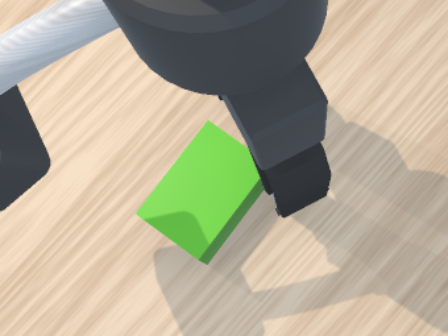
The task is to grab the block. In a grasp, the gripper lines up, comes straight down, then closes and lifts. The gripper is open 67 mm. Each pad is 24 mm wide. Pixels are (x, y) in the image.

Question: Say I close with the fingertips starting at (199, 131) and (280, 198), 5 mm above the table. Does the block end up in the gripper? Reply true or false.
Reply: true
